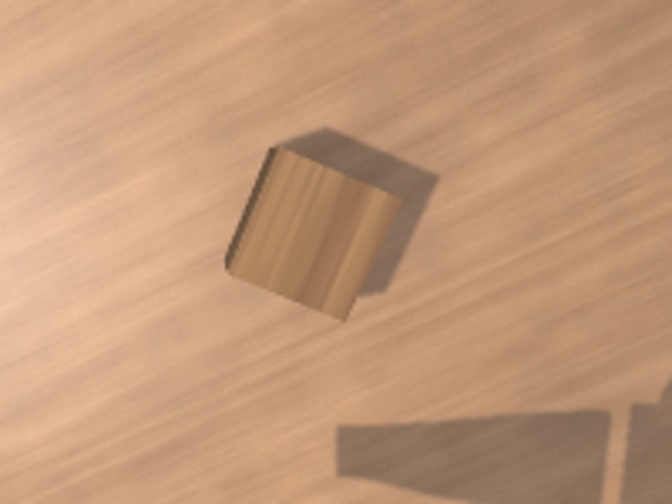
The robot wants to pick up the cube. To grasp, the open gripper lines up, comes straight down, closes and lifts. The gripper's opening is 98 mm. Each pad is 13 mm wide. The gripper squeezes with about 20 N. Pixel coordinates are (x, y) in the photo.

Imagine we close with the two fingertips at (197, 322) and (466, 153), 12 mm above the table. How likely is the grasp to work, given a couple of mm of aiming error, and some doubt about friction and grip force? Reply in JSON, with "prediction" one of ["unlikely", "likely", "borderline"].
{"prediction": "likely"}
